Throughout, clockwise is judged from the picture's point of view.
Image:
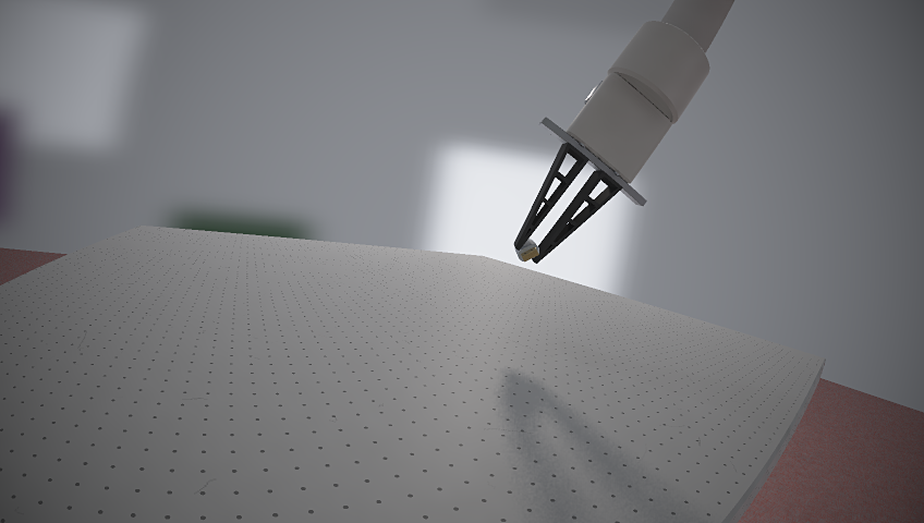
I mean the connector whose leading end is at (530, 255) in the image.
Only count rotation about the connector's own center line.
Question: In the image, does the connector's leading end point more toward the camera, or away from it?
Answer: toward

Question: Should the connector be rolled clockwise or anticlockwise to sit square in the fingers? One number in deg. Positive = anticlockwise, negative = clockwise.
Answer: 26.0

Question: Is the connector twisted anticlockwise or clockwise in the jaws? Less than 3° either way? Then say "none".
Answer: clockwise
